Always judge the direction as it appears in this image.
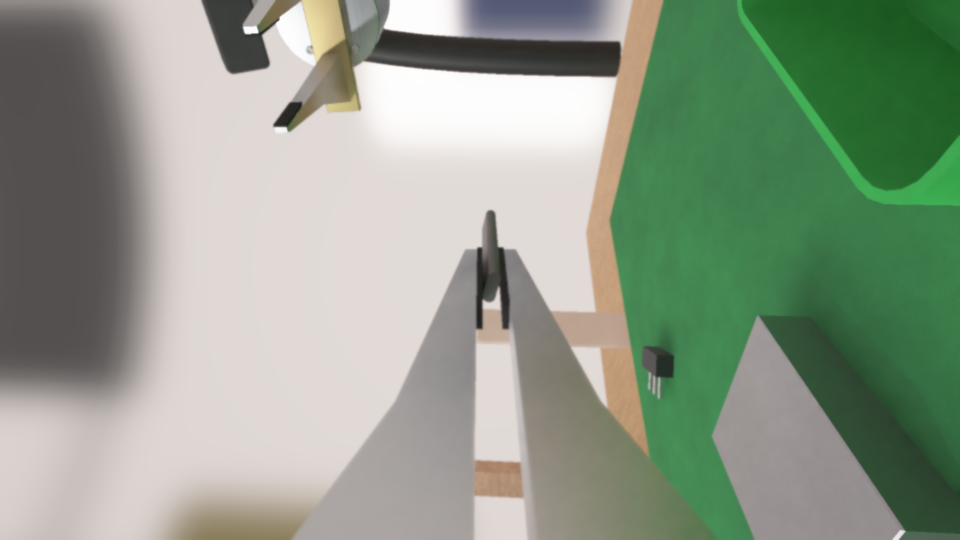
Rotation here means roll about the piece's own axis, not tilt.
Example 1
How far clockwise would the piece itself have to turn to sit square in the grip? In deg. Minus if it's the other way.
-13
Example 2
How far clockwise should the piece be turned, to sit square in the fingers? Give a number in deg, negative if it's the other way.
-13
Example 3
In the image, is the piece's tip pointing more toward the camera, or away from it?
Away
